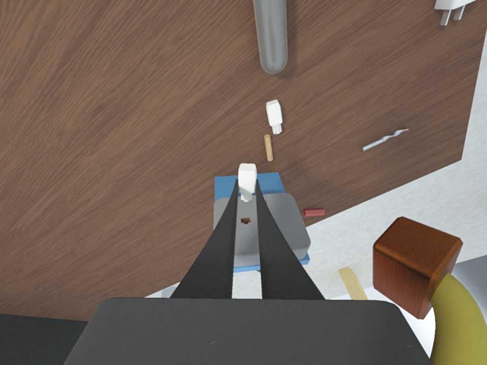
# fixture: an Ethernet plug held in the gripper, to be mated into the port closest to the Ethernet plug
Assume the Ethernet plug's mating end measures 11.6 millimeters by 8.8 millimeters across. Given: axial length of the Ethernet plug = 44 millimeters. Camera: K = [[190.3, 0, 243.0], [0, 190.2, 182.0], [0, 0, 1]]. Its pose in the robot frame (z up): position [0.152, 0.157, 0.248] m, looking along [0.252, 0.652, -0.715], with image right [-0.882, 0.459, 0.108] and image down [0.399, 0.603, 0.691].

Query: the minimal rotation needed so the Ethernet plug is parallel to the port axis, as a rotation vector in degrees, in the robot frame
[1, 0, 1]
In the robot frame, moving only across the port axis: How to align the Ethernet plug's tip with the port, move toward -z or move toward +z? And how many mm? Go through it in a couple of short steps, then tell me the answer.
Move to the right ≈ -0.3 mm, along [-0.88, 0.46, 0.13]
Move further from the camera ≈ -1.4 mm, along [-0.11, 0.06, -0.99]
z: -0.3 × 0.13 + -1.4 × -0.99 = 1.3 mm
=> +z, 1.3 mm
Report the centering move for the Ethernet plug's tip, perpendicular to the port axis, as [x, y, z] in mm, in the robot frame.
[0.4, -0.2, 1.3]
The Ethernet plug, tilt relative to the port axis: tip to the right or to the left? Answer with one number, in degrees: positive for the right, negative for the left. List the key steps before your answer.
Tip at [246, 197]
30 mm back along its center line: [247, 178]
If it were straight, that would be at [246, 177]
The difference has a component of 0.7 px to the right
At about 1.02 px/mm, that's 0.7 / 1.02 = 0.7 mm
Its tail end leans asin(0.7 / 30) = 1° that way, so its tip points to the left
=> -1
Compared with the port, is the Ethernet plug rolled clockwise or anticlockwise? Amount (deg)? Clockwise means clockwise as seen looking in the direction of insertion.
Unclear from this view: somewhere between 19° clockwise and 12° anticlockwise. I'd look again from closer, or from another side.
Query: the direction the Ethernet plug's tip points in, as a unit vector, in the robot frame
[0.48, 0.88, -0.02]
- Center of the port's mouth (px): [245, 220]
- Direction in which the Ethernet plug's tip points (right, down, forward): [-0.02, 0.71, 0.71]
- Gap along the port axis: 40.1 mm
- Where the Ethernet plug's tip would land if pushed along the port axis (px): [246, 219]
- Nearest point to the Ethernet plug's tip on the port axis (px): [246, 198]
